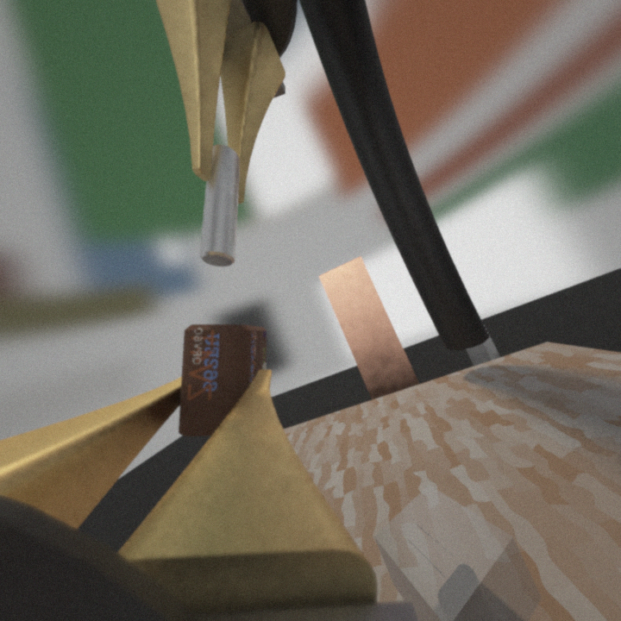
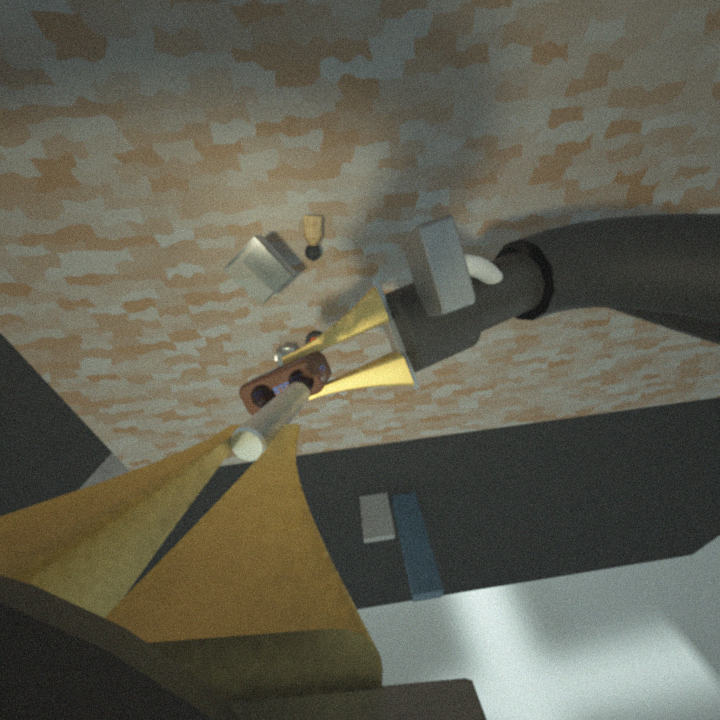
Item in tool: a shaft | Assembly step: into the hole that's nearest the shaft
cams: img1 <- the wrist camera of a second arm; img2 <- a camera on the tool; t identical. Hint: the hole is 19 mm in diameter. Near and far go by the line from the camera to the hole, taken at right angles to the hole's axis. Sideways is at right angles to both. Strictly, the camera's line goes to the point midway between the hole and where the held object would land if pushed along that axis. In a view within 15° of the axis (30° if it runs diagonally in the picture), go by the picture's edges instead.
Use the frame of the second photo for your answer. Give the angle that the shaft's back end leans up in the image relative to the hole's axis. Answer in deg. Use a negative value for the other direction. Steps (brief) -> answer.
Tip at (298, 393)
50 mm back along its center line: (257, 435)
If it were straight, that would be at (267, 429)
The difference has a component of 6.3 px down in the image
At about 2.23 px/mm, that's 6.3 / 2.23 = 2.8 mm
Its back end leans asin(2.8 / 50) = 3° that way, so its tip points up in the image
=> -3

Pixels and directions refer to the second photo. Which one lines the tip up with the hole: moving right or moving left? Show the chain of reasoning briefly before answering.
Tip at (298, 393), hole at (301, 381)
Gap along the axis ≈ 29.6 mm
Pushed straight in, it lands at (309, 381)
Its miss has a component of 8.1 px right
Scale that way ≈ 1.36 px/mm
Offset = 8.1 / 1.36 = 6.0 mm
=> left

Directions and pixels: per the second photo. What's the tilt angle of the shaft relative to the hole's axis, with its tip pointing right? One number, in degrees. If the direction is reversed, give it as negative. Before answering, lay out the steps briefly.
Tip at (298, 393)
50 mm back along its center line: (257, 435)
If it were straight, that would be at (267, 429)
The difference has a component of 10.9 px left
At about 2.36 px/mm, that's 10.9 / 2.36 = 4.6 mm
Its back end leans asin(4.6 / 50) = 5° that way, so its tip points right
=> 5
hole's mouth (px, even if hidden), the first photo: (223, 325)
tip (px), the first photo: (217, 261)
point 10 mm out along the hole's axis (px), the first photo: (224, 304)
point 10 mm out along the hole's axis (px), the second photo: (297, 385)
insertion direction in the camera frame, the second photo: [0.02, -0.17, 0.99]
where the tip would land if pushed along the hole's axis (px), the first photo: (214, 324)
